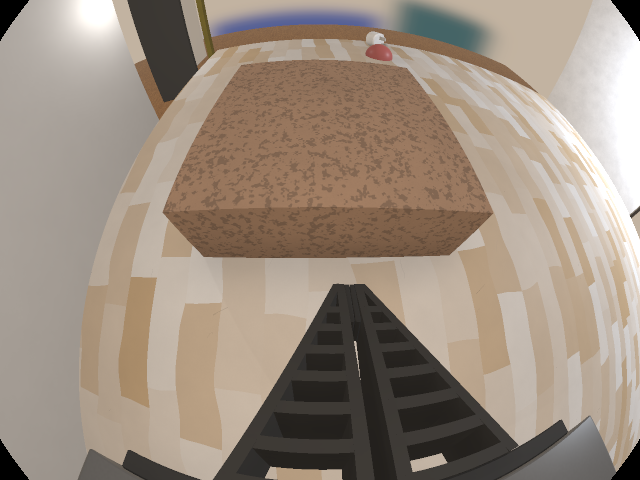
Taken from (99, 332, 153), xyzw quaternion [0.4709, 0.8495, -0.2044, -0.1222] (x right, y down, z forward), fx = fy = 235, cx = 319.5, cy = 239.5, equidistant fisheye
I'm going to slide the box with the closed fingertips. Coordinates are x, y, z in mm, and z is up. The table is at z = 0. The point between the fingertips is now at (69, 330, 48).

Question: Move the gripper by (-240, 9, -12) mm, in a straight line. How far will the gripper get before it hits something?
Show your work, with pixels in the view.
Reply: Path of the gripper's tip: (347, 294) to (449, 112)
Height above the table: 48 mm to 36 mm
After 43 mm, a finger hits the box at (379, 219).
Answer: About 43 mm

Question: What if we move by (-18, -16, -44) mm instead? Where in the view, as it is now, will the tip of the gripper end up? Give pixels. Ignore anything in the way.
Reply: (331, 276)

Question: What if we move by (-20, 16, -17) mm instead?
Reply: (386, 285)
